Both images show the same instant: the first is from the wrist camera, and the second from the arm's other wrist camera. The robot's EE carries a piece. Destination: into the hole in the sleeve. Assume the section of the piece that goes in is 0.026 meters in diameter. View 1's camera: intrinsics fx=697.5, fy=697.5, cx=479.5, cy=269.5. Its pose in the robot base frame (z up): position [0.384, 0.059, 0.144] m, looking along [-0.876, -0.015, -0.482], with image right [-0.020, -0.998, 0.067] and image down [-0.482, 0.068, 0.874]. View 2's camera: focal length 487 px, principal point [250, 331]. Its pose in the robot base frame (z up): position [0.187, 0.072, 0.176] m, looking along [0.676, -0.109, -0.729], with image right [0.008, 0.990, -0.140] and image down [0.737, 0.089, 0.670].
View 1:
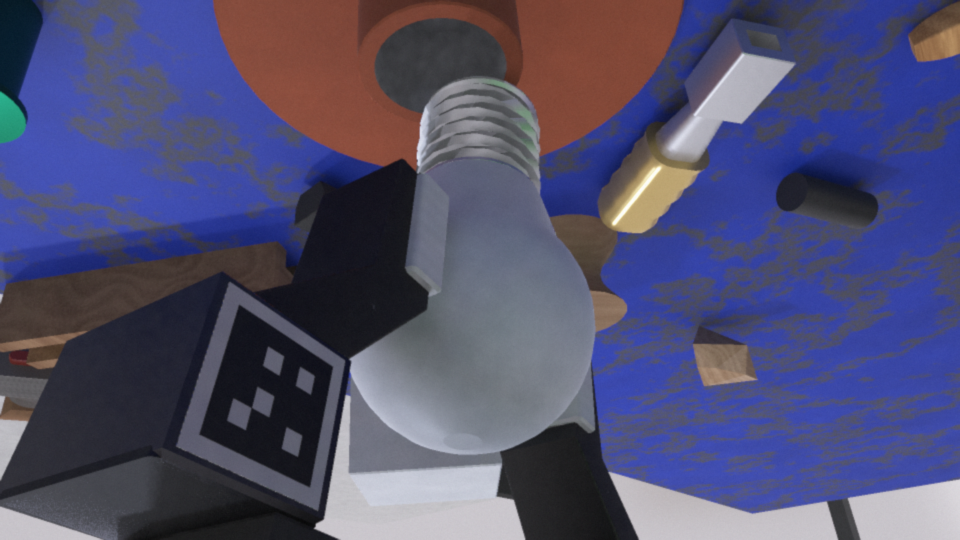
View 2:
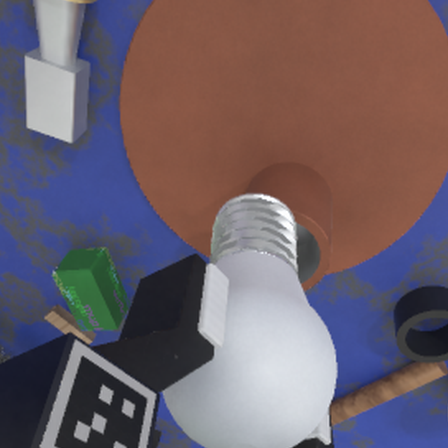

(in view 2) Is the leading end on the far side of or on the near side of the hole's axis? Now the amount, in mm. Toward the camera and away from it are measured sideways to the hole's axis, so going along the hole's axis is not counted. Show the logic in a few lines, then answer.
View 2: leading end at [255, 225], hole at [279, 255]
View 1: leading end at [480, 121], hole at [440, 70]
Let g be the gap along the axis, d the offset away from view 2's camera, and s the offset to the right in view 2
s ≈ -9.7 mm
In view 2 it looks -7.9 mm out along the axis: 0.56 g + 0.83 d + 0.04 s = -7.9
In view 1 it looks 11.1 mm out along the axis: 0.71 g - 0.7 d - 0.1 s = 11.1
Solving: g = 3.2 mm, d = -11.2 mm
Final answer: Near side, 11.2 mm
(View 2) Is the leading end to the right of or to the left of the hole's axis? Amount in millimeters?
Left, 9.7 mm
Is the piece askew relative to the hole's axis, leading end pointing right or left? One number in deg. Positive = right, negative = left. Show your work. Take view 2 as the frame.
Leading end at [255, 225]
50 mm back along its center line: [248, 356]
If it were straight, that would be at [227, 333]
The difference has a component of 25.8 px right
At about 4.12 px/mm, that's 25.8 / 4.12 = 6.3 mm
Its back end leans asin(6.3 / 50) = 7° that way, so its leading end points left
Final answer: -7
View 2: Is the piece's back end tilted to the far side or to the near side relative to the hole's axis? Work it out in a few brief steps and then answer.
If it were straight, the piece would be seen about 31° from end-on
It's seen about 40° from end-on
Its back end leans 40 - 31 = 9° to the far side, so its leading end points to the near side
Final answer: Far side
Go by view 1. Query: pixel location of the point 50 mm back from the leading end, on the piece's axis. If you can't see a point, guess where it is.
[470, 309]
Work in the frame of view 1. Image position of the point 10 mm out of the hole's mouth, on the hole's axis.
[442, 107]
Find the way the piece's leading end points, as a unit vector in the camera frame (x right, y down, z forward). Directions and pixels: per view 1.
[0.04, -0.79, 0.62]
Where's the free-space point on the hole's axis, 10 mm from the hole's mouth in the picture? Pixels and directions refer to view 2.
[276, 273]
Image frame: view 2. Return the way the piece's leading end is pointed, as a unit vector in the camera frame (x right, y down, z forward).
[0.04, -0.79, 0.62]
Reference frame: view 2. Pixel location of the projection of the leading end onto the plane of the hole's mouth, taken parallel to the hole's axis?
[256, 220]
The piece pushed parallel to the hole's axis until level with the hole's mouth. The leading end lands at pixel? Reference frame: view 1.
[479, 110]
